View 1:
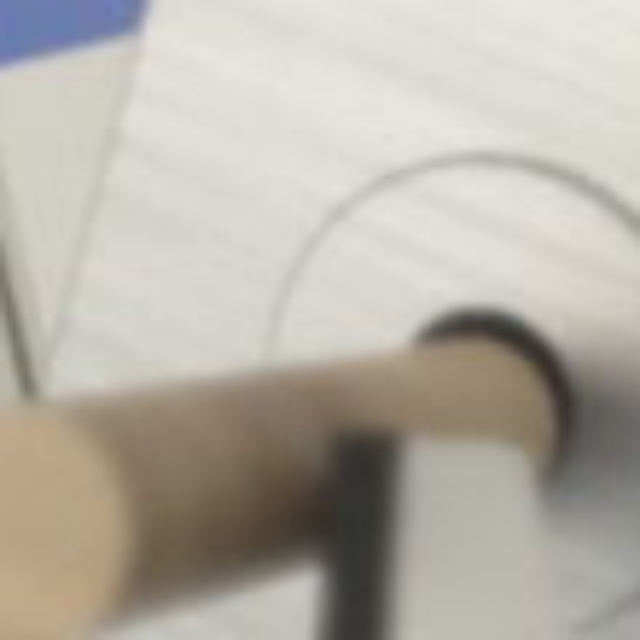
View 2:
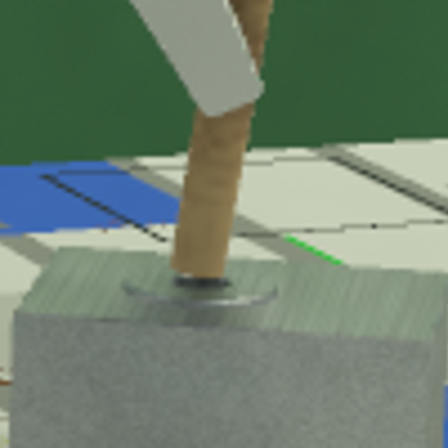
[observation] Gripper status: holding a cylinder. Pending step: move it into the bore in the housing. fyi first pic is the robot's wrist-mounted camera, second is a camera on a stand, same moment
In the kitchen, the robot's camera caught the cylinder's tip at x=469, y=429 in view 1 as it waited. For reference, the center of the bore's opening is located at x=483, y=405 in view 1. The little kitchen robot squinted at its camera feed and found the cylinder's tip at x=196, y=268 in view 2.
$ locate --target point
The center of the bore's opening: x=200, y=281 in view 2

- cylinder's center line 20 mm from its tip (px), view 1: x=302, y=466
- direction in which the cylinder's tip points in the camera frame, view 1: [0.28, -0.13, 0.95]
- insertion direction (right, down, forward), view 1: [0.39, -0.22, 0.90]
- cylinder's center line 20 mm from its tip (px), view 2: x=222, y=123
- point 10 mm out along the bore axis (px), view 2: x=204, y=207
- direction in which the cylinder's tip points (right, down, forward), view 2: [-0.17, 0.89, 0.42]
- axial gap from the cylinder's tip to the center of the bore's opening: 1.8 mm
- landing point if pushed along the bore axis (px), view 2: x=196, y=282
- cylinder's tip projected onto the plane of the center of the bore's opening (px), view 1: x=487, y=421
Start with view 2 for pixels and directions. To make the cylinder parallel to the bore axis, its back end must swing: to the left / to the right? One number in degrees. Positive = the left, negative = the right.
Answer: 7
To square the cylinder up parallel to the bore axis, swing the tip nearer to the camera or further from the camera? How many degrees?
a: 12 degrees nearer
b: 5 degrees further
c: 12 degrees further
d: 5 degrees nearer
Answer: d
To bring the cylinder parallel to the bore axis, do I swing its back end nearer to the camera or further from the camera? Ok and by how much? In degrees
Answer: 5 degrees further
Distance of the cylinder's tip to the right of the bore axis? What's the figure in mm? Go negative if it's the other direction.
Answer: -0.6
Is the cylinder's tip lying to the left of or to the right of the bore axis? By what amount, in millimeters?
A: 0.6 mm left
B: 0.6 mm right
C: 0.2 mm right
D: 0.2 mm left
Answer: A
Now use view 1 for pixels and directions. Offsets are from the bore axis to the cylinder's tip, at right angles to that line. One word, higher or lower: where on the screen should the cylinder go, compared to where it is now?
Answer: higher
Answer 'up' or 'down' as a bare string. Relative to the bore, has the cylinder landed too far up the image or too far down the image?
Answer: down
